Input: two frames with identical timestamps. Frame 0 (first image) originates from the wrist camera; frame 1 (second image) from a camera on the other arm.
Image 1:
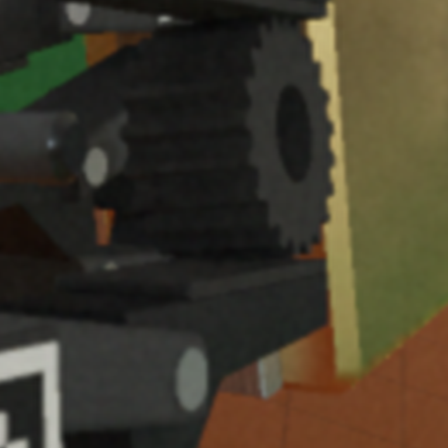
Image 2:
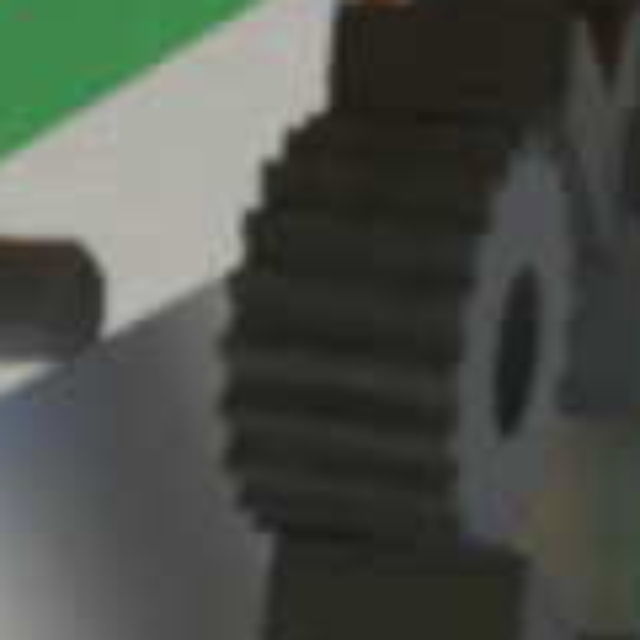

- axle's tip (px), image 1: (75, 147)
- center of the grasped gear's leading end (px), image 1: (176, 144)
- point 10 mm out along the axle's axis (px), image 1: (165, 148)
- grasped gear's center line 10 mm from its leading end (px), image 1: (272, 135)
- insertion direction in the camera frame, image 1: [-0.97, 0.00, 0.24]
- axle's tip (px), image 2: (89, 303)
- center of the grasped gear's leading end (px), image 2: (299, 323)
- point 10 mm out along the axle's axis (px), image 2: (260, 309)
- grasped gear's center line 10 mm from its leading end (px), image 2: (478, 347)
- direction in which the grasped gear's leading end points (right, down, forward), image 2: [-0.87, -0.11, 0.48]
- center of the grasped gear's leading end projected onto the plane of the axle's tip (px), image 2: (97, 316)
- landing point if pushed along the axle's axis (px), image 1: (69, 143)
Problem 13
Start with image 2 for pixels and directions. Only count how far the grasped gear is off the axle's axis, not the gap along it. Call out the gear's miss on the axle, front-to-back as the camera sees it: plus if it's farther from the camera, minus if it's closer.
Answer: +1.1 mm
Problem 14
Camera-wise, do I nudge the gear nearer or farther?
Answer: nearer
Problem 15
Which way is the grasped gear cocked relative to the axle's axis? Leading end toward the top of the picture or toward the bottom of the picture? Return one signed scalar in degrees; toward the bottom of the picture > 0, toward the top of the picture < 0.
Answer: -5
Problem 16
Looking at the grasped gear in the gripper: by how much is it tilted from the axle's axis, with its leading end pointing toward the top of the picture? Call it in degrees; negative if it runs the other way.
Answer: 5
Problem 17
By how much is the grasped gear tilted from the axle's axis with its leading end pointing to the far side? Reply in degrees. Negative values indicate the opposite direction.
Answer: 1
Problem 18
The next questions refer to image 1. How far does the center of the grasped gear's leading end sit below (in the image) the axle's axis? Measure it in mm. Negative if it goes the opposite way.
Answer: -0.4
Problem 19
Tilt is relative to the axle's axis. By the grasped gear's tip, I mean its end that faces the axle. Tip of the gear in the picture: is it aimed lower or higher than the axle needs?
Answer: lower
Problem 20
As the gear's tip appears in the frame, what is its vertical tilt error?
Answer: Tip tilted down
